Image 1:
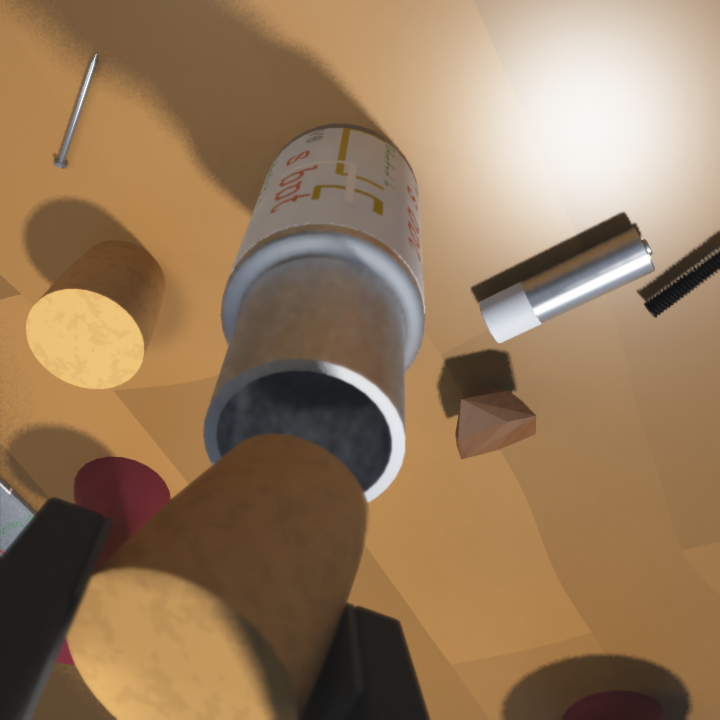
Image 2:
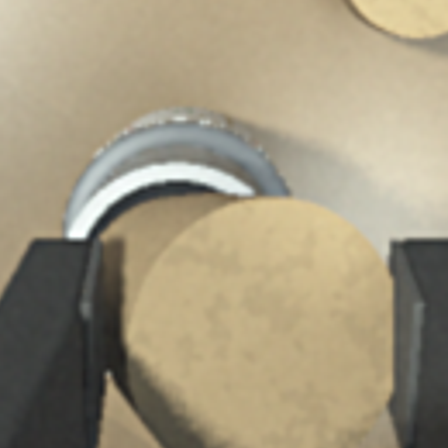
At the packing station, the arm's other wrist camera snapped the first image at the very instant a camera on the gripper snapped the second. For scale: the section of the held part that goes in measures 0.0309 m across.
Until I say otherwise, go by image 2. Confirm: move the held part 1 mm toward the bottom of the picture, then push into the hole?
Not yet. Swing the held part's rear end 18° to the left, pivoting on its leading end. Then make that move, and push it straight in.
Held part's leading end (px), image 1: (292,505)
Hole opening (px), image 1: (304,443)
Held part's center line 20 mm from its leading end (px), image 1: (237,585)
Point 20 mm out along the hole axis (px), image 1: (291,524)
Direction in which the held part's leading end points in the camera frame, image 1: [0.33, -0.43, 0.84]
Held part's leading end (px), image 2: (174,292)
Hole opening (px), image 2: (176,280)
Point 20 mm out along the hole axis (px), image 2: (174,307)
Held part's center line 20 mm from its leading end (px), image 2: (221,317)
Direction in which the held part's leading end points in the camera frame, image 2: [-0.31, -0.04, 0.95]
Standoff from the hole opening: 15 mm
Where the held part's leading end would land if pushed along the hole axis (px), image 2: (176,273)
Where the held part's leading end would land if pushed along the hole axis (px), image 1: (301,447)
